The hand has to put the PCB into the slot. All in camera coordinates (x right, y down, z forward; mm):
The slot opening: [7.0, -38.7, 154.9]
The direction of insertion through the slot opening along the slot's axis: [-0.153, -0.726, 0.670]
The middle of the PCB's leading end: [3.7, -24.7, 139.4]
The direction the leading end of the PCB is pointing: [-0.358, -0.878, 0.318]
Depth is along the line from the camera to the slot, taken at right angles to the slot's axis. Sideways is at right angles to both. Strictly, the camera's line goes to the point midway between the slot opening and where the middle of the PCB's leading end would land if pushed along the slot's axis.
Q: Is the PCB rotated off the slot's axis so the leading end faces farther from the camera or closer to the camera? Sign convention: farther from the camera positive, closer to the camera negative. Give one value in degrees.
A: -24.3

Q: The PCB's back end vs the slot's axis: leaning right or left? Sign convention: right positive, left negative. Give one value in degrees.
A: 6.7

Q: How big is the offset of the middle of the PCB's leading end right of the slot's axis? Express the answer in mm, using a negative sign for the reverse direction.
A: -5.7

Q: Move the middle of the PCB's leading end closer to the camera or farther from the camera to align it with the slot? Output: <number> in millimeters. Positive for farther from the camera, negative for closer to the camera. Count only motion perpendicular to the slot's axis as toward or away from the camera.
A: 3.5
